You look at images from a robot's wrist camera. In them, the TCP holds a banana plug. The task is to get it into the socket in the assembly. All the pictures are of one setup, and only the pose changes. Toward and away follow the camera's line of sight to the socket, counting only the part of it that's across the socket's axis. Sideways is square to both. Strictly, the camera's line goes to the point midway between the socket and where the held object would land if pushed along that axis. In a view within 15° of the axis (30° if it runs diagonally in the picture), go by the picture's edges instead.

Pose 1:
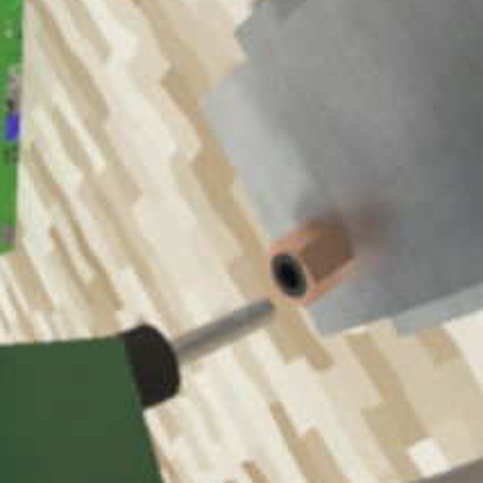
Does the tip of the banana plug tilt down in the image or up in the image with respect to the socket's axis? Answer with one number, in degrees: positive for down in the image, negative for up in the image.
4.8
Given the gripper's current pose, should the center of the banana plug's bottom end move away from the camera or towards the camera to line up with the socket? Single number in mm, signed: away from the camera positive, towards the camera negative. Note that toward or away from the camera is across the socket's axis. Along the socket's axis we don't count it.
1.3
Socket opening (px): (288, 275)
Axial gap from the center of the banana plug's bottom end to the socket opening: 6.0 mm

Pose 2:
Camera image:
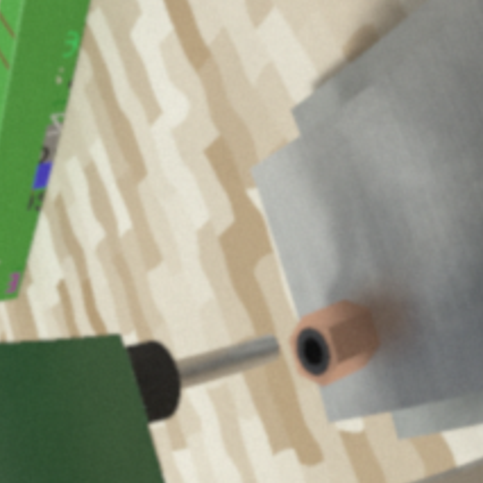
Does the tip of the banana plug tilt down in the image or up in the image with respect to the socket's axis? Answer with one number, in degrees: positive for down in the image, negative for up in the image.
3.0
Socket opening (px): (312, 351)
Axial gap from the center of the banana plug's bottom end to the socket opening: 6.2 mm

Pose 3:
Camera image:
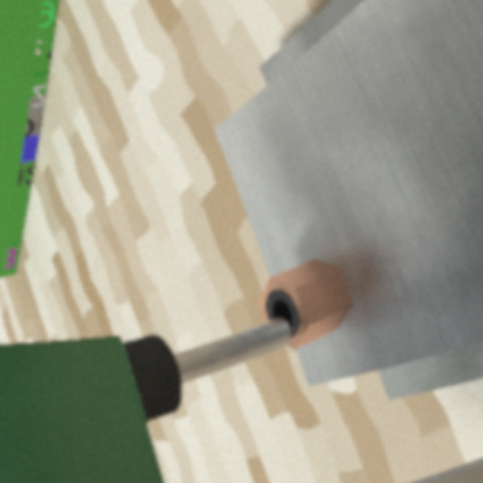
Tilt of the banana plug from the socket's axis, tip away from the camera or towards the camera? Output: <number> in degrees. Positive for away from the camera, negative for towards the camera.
-2.0
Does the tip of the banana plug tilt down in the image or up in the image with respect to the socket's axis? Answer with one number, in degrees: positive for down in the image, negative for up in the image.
3.4
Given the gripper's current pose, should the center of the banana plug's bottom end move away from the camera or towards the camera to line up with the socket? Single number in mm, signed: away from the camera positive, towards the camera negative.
1.6
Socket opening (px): (282, 313)
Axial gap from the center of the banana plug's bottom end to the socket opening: 1.6 mm

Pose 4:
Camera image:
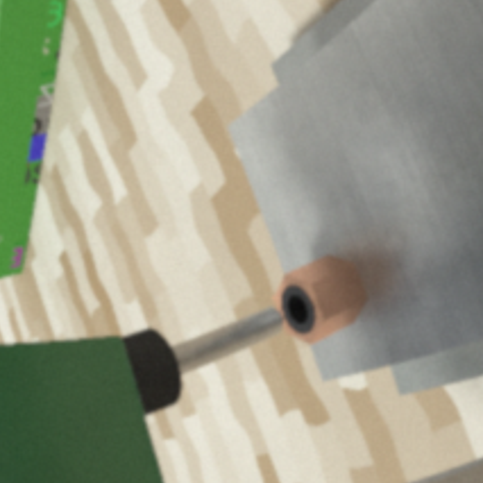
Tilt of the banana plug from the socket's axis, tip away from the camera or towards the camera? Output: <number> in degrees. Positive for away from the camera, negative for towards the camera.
0.0
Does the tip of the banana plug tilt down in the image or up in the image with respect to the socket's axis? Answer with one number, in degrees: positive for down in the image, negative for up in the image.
0.0
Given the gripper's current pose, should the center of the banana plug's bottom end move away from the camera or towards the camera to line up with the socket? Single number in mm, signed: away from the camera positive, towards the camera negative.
0.0
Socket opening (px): (298, 309)
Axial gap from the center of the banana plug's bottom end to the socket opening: 3.6 mm

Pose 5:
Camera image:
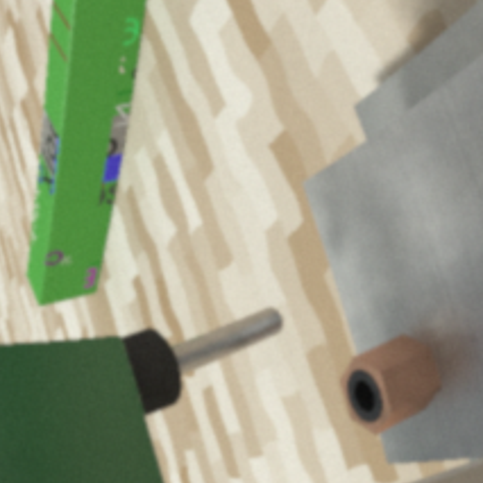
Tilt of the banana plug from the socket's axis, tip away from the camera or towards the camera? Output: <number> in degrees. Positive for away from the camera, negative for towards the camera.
5.1
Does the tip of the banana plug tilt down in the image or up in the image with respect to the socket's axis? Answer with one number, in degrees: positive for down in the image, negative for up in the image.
-3.7
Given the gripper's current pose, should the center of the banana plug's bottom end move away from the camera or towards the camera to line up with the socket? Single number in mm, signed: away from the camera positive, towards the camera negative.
-8.9
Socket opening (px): (364, 396)
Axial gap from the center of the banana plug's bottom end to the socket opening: 3.1 mm
